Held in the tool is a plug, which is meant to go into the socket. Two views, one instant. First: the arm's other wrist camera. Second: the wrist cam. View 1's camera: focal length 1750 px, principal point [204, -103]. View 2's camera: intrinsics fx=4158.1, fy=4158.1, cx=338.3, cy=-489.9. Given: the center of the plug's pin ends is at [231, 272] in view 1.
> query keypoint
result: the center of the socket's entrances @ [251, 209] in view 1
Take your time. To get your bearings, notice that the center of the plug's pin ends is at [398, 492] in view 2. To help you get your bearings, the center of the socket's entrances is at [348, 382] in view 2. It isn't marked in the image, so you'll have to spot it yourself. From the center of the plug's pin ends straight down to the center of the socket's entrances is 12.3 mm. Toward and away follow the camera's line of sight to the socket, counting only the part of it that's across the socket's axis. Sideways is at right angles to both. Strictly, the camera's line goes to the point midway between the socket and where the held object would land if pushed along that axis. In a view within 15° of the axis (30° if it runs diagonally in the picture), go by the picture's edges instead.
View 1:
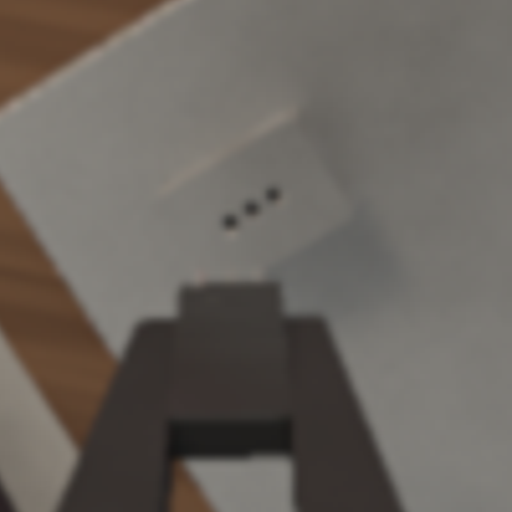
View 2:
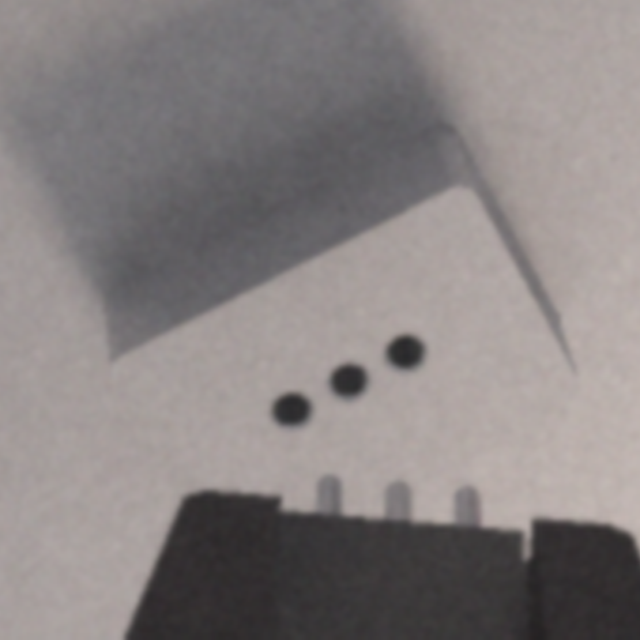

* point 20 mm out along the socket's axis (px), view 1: [222, 278]
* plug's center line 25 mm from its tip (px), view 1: [230, 409]
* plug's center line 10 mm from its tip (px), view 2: [397, 615]
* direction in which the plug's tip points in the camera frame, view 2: [0.02, -0.19, 0.98]
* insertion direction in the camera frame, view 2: [-0.10, -0.28, 0.95]
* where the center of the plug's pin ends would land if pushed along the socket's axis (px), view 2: [362, 336]
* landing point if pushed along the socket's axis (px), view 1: [248, 230]
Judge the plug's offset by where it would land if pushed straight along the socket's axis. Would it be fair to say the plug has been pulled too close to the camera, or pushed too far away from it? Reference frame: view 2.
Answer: pulled
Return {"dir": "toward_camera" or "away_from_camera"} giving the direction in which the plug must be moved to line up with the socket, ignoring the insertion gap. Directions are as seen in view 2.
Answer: {"dir": "away_from_camera"}
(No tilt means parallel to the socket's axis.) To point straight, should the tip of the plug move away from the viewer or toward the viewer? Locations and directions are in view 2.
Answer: toward
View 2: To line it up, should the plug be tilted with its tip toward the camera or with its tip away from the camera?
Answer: Tilt it 7° with its tip toward the camera.
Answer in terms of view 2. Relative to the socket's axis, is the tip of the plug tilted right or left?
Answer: right
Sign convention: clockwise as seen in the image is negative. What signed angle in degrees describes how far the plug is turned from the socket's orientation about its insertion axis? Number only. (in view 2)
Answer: -32
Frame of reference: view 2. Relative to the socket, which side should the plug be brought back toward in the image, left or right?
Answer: Left
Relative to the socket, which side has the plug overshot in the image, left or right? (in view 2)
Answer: Right
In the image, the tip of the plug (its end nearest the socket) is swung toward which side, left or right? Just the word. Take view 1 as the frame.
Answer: left
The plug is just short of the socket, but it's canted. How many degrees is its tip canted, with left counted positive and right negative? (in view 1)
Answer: +9°
